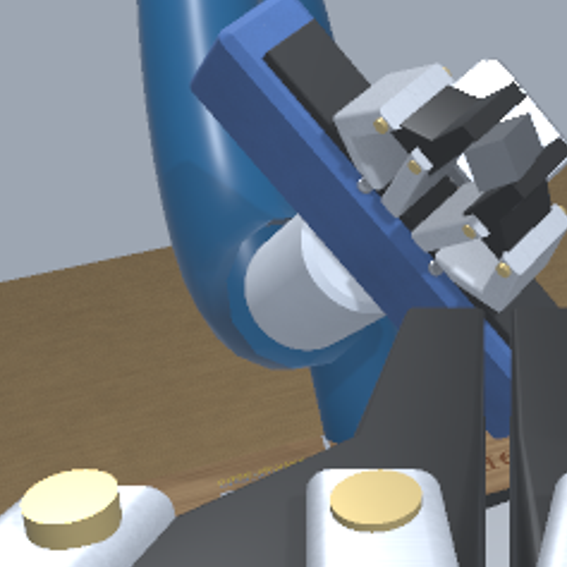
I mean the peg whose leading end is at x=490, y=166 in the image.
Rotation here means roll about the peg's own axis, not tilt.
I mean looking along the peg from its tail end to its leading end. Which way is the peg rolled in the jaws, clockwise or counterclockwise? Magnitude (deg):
counterclockwise, 20 degrees
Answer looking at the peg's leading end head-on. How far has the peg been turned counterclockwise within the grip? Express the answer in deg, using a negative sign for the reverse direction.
-20
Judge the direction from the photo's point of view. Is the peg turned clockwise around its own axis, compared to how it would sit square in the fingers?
yes
